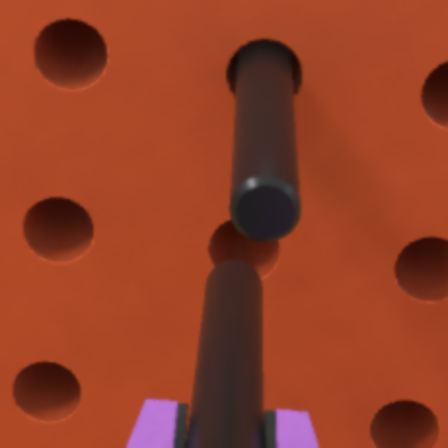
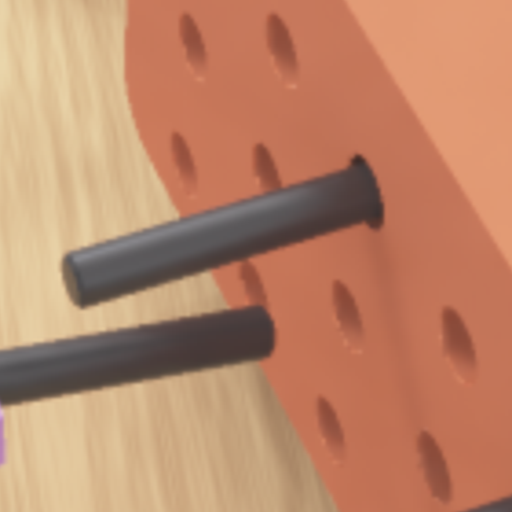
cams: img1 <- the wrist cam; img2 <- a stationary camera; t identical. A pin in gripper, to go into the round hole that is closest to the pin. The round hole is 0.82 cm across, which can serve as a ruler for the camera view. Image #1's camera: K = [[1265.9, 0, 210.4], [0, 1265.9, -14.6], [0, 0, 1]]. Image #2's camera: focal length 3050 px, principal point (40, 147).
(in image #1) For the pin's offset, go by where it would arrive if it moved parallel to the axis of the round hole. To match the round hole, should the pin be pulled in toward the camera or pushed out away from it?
Pushed out
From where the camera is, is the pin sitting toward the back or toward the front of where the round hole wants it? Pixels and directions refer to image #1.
front
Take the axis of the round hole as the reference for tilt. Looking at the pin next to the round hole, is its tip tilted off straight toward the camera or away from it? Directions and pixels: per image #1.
Its tip is tilted off away from the camera.
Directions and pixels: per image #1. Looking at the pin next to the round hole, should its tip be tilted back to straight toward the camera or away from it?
Its tip should be tilted back toward the camera.
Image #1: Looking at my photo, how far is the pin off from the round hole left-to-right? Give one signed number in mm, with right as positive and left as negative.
-1 mm
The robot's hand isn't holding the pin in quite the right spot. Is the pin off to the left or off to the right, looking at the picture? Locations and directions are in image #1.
It's off to the left.
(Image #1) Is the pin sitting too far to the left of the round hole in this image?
Yes
